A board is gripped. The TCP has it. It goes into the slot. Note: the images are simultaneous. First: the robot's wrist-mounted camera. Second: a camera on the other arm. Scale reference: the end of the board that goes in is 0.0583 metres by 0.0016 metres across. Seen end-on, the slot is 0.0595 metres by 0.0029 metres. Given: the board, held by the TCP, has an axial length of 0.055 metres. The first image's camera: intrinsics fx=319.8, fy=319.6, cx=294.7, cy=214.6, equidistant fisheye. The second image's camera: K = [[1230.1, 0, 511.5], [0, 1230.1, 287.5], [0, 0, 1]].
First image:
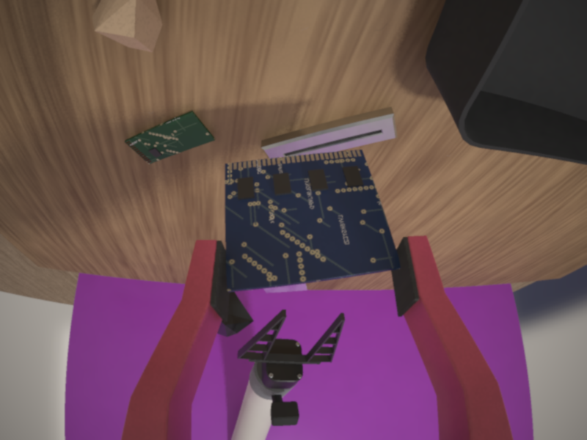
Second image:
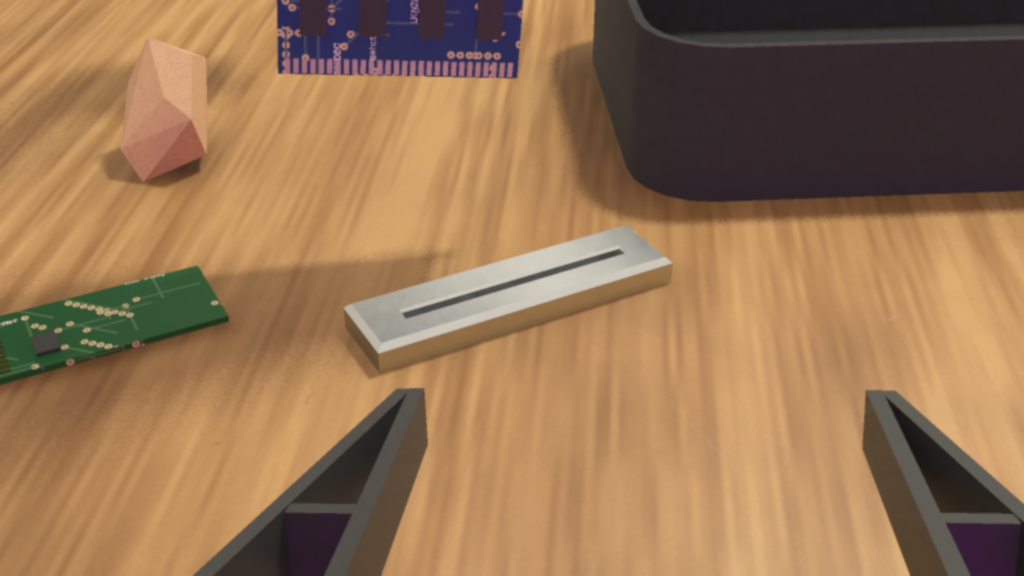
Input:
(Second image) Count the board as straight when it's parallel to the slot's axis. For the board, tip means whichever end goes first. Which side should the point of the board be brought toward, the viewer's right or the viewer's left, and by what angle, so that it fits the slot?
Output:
The viewer's right, 5°
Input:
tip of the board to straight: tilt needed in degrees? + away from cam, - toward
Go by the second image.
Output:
+5°
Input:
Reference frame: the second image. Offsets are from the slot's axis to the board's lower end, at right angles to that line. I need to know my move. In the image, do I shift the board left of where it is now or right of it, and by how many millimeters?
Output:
Right of it, 27.3 mm
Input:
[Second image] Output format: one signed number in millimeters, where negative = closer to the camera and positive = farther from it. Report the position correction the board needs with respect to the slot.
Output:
-33.2
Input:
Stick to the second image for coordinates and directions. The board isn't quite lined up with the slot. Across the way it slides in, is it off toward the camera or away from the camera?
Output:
away
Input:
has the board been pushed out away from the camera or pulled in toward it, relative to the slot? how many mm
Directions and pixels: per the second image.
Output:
pushed out away from the camera, 33.2 mm
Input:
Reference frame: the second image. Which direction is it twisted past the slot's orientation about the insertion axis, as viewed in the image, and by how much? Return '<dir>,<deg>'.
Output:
clockwise,19
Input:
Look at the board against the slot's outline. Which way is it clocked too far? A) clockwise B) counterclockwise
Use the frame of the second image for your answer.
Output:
A
